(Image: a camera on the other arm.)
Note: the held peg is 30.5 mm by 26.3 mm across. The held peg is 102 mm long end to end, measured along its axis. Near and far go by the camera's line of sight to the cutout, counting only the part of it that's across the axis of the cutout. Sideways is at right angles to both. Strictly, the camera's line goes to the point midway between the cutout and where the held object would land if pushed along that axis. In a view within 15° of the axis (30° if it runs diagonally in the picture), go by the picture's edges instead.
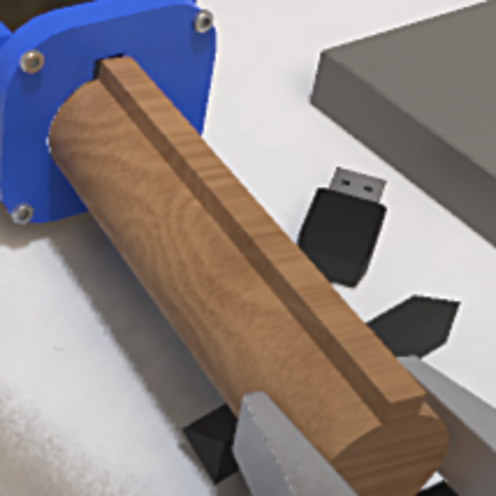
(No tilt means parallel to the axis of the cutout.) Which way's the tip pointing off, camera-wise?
Away from the camera.
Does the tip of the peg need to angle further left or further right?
Further left
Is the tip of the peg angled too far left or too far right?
Too far right
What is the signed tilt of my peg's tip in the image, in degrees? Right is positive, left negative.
3°
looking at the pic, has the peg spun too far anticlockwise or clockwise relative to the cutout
clockwise
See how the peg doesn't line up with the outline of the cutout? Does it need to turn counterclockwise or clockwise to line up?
counterclockwise
